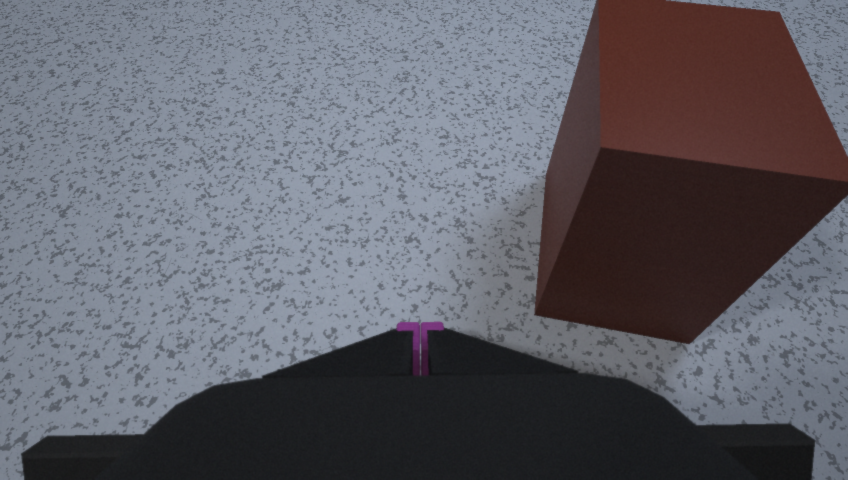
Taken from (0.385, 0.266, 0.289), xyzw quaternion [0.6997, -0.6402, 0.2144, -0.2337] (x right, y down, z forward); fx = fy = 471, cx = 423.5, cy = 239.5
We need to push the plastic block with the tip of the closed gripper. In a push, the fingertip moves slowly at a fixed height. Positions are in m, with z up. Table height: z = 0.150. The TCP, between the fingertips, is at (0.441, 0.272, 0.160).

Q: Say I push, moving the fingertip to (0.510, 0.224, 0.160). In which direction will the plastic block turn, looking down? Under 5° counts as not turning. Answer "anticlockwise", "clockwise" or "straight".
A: clockwise

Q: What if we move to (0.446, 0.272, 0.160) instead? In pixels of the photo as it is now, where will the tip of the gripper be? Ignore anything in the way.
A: (422, 332)

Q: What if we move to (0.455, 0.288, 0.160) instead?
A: (372, 304)

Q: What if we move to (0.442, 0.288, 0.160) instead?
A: (367, 341)

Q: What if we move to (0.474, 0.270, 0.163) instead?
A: (433, 251)

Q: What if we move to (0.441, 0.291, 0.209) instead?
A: (327, 243)
